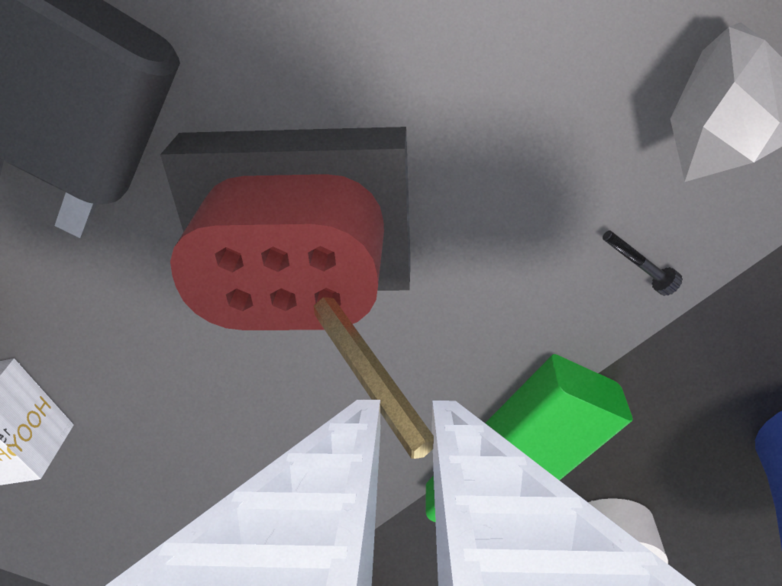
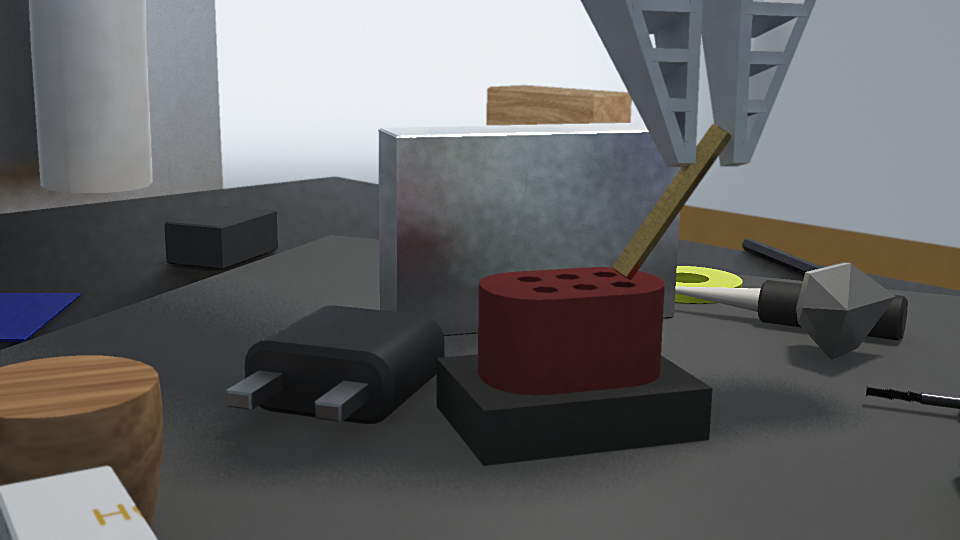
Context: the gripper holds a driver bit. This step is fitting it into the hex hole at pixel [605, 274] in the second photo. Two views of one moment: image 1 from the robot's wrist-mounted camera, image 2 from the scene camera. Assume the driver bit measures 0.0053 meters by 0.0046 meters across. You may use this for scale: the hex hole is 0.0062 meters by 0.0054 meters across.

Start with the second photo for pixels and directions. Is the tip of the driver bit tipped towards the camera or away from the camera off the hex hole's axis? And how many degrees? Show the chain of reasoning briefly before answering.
If it were straight, the driver bit would be seen about 77° from end-on
It's seen about 86° from end-on
Its back end leans 86 - 77 = 9° away from the camera, so its tip points towards the camera
Answer: towards, 9 deg
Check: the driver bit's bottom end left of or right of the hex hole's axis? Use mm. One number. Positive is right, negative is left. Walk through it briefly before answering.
Tip at [621, 274], hex hole at [605, 274]
Gap along the axis ≈ 2.4 mm
Pushed straight in, it lands at [620, 284]
Its miss has a component of 16.2 px right
Scale that way ≈ 4.32 px/mm
Offset = 16.2 / 4.32 = 3.7 mm
Answer: 3.7
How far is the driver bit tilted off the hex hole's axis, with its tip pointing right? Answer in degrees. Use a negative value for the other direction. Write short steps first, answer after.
Tip at [621, 274]
30 mm back along its center line: [698, 164]
If it were straight, that would be at [626, 142]
The difference has a component of 72.9 px right
At about 4.54 px/mm, that's 72.9 / 4.54 = 16.1 mm
Its back end leans asin(16.1 / 30) = 32° that way, so its tip points left
Answer: -32
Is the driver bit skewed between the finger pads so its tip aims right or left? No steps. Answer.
left
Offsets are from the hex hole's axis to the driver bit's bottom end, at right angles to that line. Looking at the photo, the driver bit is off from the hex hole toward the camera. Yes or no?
Yes
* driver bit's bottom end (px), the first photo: [323, 305]
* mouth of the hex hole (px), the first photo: [322, 258]
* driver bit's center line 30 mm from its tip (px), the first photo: [396, 409]
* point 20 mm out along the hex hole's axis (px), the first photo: [305, 322]
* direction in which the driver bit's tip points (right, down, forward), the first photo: [-0.50, -0.60, 0.63]
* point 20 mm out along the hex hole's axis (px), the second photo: [608, 190]
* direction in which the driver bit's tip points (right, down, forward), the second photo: [-0.56, 0.82, 0.14]
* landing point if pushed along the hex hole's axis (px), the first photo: [325, 298]
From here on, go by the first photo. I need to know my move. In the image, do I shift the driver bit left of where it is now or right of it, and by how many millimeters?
Left of it, 2.5 mm
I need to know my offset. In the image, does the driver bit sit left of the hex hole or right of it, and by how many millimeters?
Right of it, 2.5 mm
